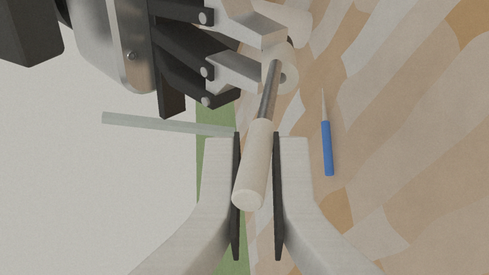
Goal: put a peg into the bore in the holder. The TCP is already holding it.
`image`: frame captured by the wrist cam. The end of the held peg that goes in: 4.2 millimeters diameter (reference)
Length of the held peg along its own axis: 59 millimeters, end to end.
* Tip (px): (275, 64)
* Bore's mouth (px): (280, 78)
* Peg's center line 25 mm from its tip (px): (266, 108)
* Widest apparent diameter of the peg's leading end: 13 px
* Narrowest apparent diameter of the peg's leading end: 11 px
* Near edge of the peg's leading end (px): (275, 59)
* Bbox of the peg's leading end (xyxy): [269, 59, 282, 70]
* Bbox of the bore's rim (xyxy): [273, 72, 286, 84]
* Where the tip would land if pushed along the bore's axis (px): (275, 55)
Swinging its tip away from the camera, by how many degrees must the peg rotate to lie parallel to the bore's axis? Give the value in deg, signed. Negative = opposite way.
2.6
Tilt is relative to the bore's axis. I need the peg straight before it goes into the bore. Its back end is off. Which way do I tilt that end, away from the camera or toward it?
Toward the camera.
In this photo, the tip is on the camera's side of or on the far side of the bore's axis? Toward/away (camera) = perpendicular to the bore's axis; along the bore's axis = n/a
Camera's side
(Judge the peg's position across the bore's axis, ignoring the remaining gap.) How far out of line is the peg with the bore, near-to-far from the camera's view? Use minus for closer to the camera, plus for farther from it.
-9 mm
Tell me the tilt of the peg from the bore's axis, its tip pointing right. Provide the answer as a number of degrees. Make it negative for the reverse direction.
7.6
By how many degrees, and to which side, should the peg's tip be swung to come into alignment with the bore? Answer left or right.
7.6 degrees, left
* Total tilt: 8.0°
